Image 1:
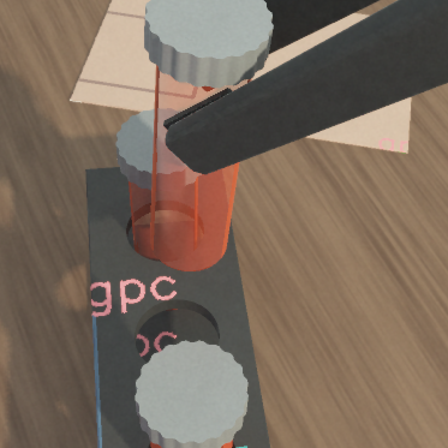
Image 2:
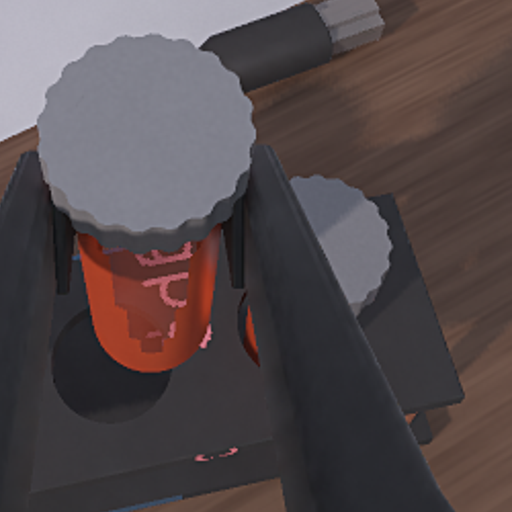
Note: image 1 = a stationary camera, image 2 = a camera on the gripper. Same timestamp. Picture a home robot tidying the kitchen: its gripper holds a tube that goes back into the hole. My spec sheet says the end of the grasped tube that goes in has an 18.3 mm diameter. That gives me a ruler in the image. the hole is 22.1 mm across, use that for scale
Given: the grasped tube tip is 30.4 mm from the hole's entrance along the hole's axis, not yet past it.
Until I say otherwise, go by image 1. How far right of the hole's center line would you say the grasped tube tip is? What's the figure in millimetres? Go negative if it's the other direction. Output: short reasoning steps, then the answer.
Tip at (188,242), hole at (177,335)
Gap along the axis ≈ 30.4 mm
Pushed straight in, it lands at (188,310)
Its miss has a component of 11.6 px right
Scale that way ≈ 3.81 px/mm
Offset = 11.6 / 3.81 = 3.0 mm
=> 3.0

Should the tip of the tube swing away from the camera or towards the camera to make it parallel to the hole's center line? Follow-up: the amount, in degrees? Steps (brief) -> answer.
Tip at (188,242)
50 mm back along its center line: (203,86)
If it were straight, that would be at (188,87)
The difference has a component of 1.5 px away from the camera
At about 3.6 px/mm, that's 1.5 / 3.6 = 0.4 mm
Its rear end leans asin(0.4 / 50) = 0° that way
=> 0°

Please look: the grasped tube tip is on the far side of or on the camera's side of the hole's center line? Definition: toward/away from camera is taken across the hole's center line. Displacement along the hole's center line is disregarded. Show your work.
Image 1: tip at (188,242), hole at (177,335)
Image 2: tip at (151,314), hole at (111,361)
Let g be the gap along the axis, d the offset away from image 1's camera, and s the offset to the right in image 1
s ≈ 3.0 mm
In image 1 it looks 21.8 mm out along the axis: 0.51 g + 0.86 d - 0.01 s = 21.8
In image 2 it looks 7.3 mm across the axis (right is positive): 1.0 d - 0.08 s = 7.3
Solving: g = 30.1 mm, d = 7.5 mm
=> Far side

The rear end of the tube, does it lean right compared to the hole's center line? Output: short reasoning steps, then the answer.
Tip at (188,242)
50 mm back along its center line: (203,86)
If it were straight, that would be at (188,87)
The difference has a component of 15.0 px right
At about 5.21 px/mm, that's 15.0 / 5.21 = 2.9 mm
Its rear end leans asin(2.9 / 50) = 3° that way, so its tip points left
=> Yes
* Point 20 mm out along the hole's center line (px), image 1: (176,293)
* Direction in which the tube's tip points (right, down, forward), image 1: [-0.12, 0.62, 0.78]
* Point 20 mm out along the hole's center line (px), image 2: (105,323)
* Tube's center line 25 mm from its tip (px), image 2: (149,261)
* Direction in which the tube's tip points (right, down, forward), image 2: [-0.01, 0.51, 0.86]
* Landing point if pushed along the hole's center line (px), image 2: (155,372)

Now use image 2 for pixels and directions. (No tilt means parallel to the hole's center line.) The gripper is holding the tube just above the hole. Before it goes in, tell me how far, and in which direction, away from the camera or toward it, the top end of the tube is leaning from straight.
3 degrees, toward the camera

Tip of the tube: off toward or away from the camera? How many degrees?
Away, 3°

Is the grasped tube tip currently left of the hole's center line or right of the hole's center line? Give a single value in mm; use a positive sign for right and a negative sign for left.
7.5

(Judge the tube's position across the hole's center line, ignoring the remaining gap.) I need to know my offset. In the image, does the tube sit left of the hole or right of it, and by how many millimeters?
Right of it, 7.5 mm
